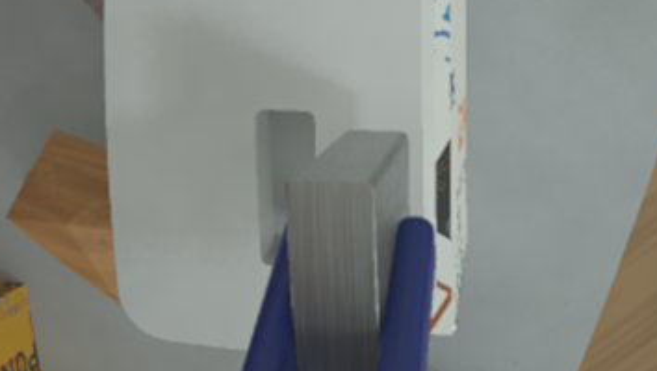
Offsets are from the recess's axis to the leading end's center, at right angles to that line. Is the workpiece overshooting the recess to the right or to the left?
right
